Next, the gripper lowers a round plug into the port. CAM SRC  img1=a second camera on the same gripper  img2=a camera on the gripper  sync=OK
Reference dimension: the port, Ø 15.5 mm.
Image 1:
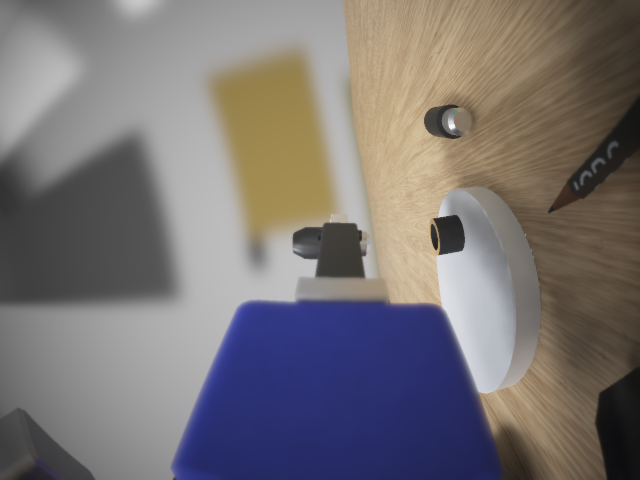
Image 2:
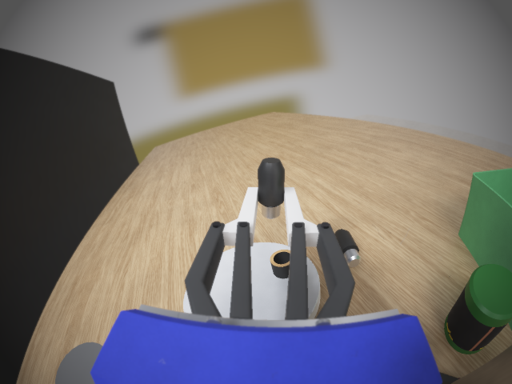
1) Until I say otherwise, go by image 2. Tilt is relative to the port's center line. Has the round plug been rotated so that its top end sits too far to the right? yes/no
yes
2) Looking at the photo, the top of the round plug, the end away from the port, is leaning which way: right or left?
right
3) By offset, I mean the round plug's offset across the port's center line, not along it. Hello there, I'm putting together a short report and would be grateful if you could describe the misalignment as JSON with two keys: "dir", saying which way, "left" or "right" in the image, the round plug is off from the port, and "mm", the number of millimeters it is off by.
{"dir": "left", "mm": 1.7}
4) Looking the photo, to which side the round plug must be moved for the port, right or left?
Right
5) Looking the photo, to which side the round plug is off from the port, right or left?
Left
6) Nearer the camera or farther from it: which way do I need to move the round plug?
Nearer the camera.
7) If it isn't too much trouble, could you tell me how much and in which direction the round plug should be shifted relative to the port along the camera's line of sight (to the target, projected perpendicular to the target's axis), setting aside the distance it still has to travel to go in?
9.9 mm toward the camera
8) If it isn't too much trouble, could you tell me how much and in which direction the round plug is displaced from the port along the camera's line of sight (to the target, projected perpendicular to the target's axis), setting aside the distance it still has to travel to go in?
9.9 mm away from the camera
